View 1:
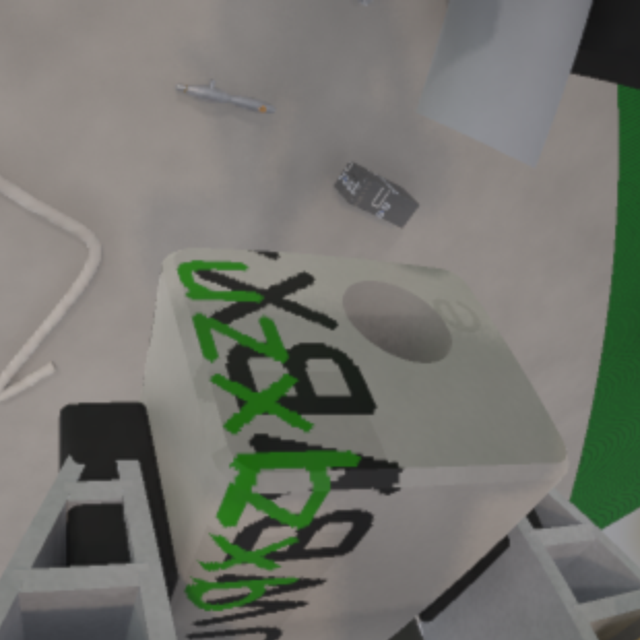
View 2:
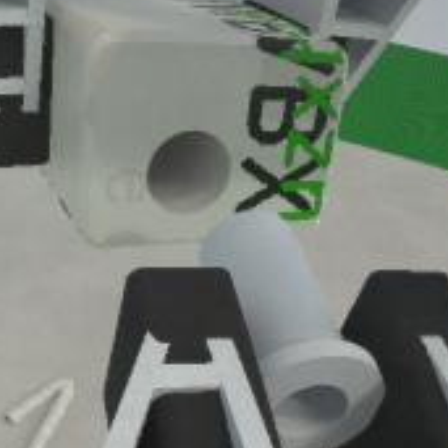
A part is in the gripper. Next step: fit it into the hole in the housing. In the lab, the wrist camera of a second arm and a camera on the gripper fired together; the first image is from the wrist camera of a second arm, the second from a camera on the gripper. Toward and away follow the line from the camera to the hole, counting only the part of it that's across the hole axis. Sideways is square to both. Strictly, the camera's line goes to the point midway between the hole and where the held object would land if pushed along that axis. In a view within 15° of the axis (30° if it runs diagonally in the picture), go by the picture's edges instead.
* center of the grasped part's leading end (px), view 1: (475, 138)
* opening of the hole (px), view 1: (398, 319)
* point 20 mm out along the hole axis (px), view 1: (477, 145)
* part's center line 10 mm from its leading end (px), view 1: (510, 35)
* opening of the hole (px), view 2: (189, 173)
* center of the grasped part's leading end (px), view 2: (247, 249)
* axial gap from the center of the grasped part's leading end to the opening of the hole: 20.0 mm
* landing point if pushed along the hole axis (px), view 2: (182, 183)
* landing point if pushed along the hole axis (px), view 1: (399, 309)
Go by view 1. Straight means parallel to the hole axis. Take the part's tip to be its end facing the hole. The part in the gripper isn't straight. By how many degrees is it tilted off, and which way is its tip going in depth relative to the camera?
14°, tip toward the camera
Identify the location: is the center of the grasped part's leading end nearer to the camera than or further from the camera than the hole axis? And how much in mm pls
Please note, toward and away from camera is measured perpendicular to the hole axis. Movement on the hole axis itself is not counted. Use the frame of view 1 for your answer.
further, 1.7 mm
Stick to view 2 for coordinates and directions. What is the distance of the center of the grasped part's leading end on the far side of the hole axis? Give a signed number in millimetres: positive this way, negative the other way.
0.4
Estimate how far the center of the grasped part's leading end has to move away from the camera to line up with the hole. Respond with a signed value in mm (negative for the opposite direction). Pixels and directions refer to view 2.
-0.4
